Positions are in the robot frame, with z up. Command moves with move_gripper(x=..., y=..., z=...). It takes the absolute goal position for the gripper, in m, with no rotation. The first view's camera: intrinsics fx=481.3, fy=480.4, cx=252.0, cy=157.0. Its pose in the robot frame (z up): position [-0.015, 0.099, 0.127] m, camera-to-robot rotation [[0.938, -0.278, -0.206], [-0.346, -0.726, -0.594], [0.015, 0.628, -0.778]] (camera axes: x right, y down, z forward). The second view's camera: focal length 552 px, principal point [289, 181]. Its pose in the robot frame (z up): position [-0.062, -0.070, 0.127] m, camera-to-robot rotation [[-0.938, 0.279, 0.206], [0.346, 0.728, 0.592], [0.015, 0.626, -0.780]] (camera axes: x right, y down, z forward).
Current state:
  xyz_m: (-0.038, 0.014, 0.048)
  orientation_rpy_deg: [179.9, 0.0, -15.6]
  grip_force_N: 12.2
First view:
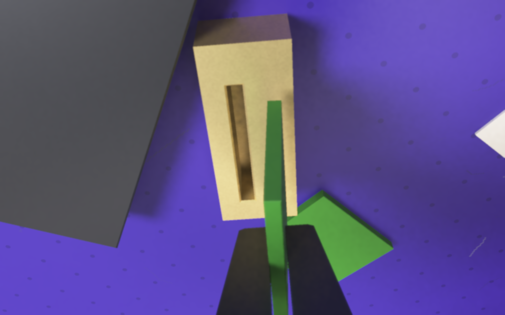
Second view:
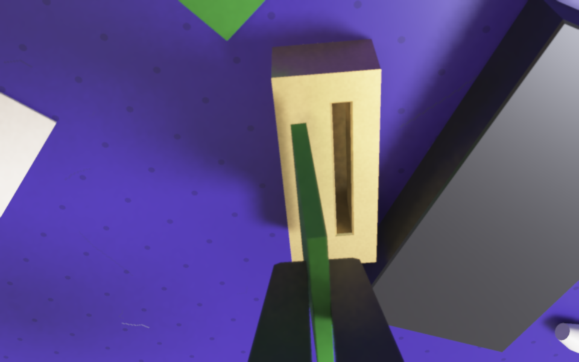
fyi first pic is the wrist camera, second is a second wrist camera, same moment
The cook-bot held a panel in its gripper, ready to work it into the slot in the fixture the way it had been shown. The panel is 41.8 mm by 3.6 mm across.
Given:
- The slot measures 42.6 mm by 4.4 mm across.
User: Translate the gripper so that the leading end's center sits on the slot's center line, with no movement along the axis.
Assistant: move_gripper(x=-0.048, y=0.017, z=0.048)
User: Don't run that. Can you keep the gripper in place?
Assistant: move_gripper(x=-0.038, y=0.014, z=0.048)
